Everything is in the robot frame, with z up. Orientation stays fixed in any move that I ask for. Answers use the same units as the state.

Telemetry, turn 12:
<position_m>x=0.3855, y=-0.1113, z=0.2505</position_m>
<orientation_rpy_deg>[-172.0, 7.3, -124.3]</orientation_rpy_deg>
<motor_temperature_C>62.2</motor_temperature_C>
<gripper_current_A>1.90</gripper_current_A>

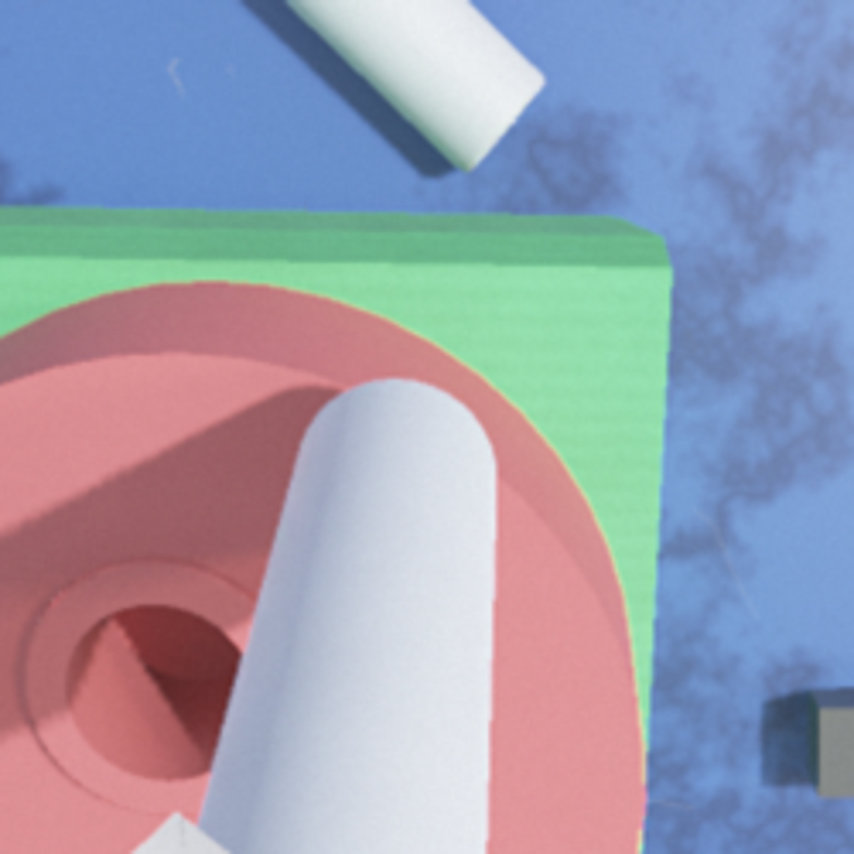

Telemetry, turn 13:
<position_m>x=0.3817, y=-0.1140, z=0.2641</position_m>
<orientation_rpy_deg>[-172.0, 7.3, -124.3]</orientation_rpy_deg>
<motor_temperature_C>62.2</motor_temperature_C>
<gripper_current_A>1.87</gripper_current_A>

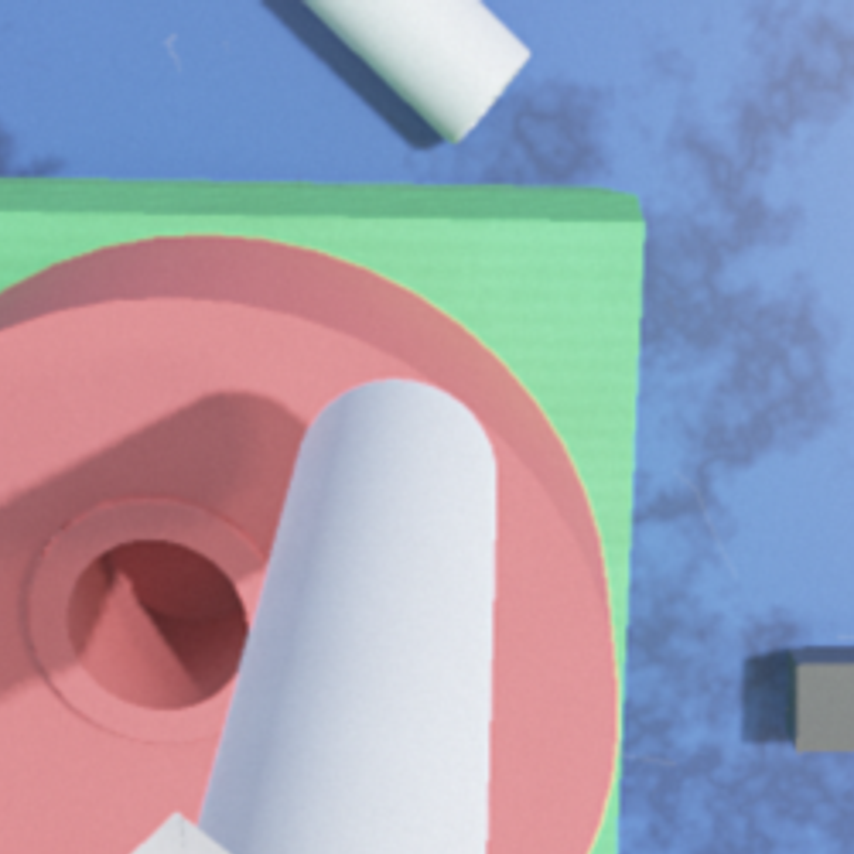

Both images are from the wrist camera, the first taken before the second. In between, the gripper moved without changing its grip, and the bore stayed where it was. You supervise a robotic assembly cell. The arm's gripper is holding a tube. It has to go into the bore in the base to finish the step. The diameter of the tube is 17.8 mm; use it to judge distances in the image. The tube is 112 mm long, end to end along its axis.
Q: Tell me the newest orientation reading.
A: [-172.0, 7.3, -124.3]
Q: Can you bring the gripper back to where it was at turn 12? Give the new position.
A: x=0.3855, y=-0.1113, z=0.2505
